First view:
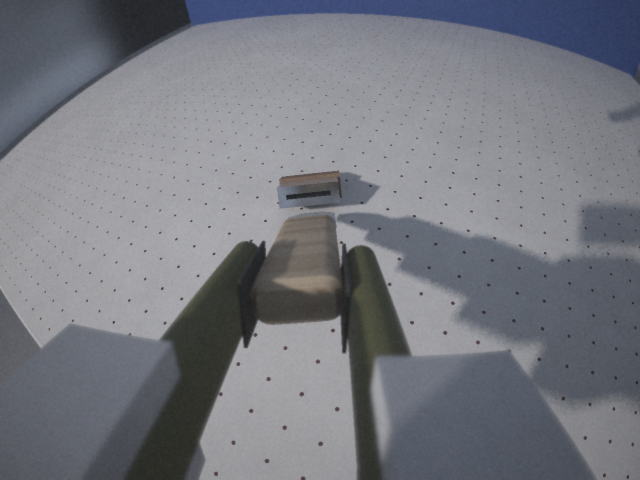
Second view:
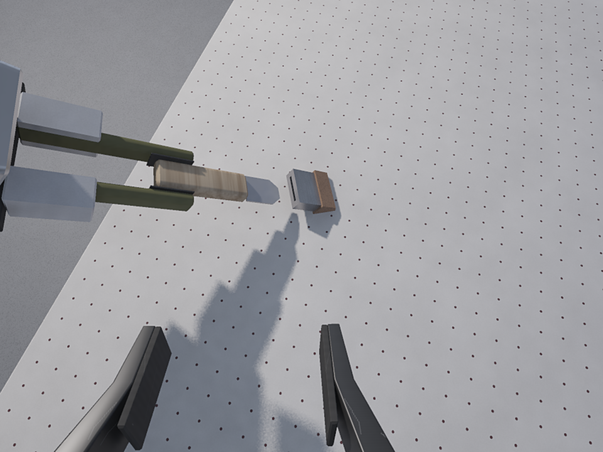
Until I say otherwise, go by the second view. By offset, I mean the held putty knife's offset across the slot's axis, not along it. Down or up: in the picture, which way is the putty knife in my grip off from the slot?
down
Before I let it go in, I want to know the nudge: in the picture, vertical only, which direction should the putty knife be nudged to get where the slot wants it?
Up
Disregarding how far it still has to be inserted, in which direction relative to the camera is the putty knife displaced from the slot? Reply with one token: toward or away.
away
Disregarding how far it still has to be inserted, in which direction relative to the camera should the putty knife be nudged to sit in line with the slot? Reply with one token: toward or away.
toward
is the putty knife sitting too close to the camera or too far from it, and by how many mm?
too far from the camera, 6 mm
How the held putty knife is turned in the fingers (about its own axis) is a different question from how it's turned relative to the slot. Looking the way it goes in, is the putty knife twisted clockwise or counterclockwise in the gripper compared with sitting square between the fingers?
It's twisted counterclockwise in the gripper.
